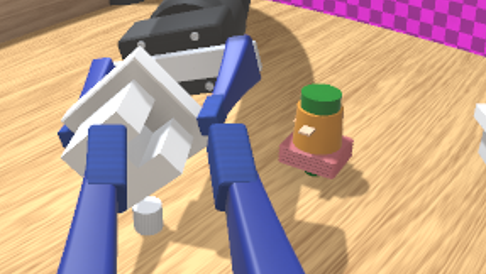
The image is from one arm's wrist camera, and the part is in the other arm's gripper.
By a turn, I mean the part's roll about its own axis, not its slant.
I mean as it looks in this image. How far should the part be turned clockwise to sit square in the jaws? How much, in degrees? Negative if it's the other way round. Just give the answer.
28.1
